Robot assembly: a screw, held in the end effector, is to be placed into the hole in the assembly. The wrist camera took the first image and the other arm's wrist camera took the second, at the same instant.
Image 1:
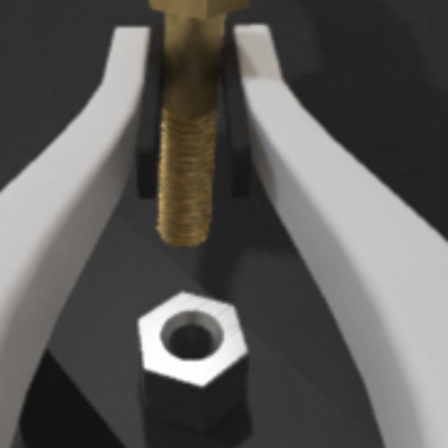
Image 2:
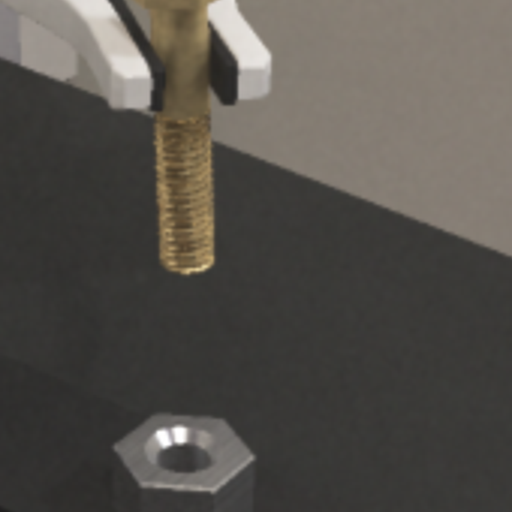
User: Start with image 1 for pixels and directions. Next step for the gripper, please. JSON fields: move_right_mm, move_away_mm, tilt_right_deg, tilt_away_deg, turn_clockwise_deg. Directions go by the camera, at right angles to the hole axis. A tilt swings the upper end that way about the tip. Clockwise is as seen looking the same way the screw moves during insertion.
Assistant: {"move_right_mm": 1.3, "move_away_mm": 5.6, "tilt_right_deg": -3, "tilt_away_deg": 2, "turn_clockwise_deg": 0}
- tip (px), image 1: (183, 230)
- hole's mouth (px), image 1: (191, 335)
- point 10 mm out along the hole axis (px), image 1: (191, 294)
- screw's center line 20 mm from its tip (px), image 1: (189, 125)
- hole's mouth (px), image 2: (183, 449)
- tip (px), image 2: (187, 261)
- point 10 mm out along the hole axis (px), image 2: (185, 395)
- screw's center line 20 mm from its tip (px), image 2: (182, 134)
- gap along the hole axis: 29.4 mm
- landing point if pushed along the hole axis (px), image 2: (182, 428)
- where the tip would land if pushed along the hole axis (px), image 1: (184, 361)
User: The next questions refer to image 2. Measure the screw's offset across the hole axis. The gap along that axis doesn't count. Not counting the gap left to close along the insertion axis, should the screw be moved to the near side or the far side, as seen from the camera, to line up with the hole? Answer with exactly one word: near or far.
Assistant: near
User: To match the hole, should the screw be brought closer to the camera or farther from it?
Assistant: Closer
